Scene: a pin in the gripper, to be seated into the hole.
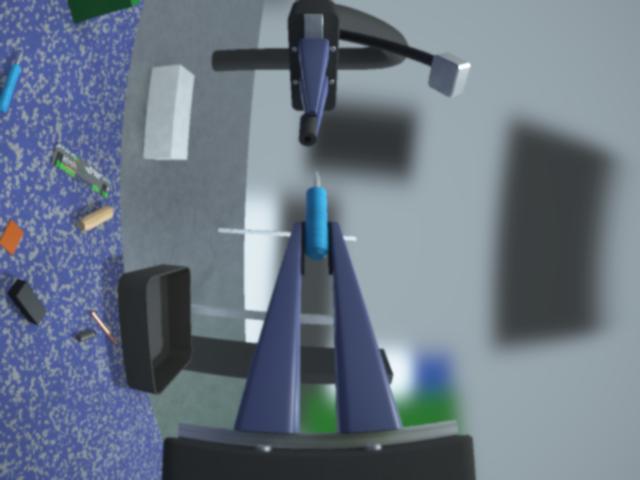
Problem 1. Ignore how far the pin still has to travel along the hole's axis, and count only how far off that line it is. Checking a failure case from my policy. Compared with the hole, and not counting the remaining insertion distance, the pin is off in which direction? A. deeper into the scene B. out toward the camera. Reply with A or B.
A
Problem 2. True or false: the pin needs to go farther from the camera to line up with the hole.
False
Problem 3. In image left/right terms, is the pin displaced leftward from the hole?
No
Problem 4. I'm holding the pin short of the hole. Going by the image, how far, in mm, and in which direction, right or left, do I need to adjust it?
5.1 mm, left
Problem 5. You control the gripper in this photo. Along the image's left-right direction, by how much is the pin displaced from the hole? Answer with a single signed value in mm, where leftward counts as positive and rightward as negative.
-5.1 mm
